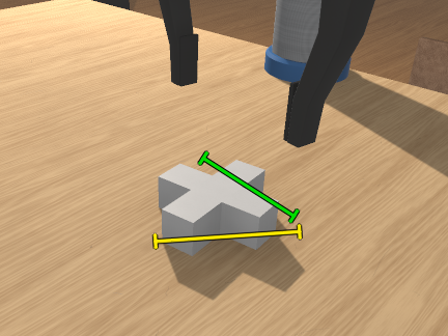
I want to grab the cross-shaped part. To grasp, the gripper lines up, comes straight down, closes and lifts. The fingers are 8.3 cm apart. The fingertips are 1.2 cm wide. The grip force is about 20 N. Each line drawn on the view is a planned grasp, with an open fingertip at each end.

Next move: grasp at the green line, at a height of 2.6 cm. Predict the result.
The fingers miss it, and close on air.
